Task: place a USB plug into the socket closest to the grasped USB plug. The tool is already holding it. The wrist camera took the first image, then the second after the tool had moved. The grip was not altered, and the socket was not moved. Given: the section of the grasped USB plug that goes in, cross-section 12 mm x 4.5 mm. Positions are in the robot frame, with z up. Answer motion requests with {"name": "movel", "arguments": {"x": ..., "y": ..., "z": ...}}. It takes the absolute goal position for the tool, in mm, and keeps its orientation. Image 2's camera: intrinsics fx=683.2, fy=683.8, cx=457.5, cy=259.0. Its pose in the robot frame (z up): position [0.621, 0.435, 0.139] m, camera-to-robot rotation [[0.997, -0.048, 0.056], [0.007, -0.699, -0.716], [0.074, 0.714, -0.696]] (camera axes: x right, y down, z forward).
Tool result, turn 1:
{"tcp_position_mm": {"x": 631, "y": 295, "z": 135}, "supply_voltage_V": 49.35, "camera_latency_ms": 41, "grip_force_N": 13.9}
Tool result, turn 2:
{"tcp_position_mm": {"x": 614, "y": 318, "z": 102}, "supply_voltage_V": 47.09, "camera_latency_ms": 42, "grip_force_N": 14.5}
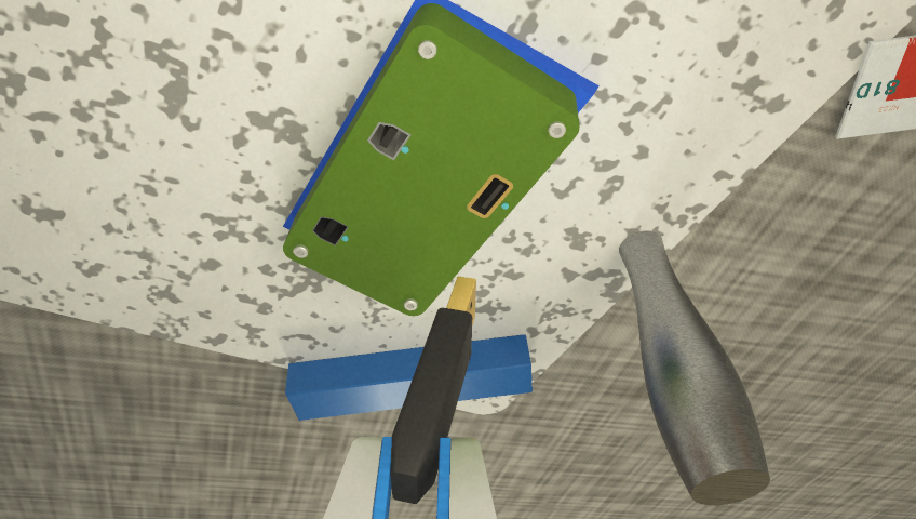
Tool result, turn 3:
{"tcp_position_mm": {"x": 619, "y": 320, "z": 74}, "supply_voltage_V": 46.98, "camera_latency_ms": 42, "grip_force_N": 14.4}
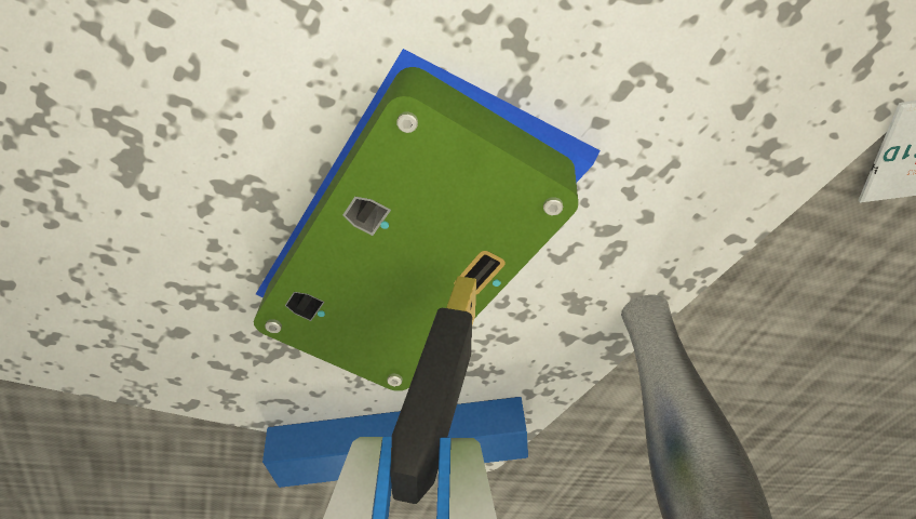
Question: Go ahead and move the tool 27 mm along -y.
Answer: {"name": "movel", "arguments": {"x": 619, "y": 293, "z": 74}}
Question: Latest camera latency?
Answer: 42 ms
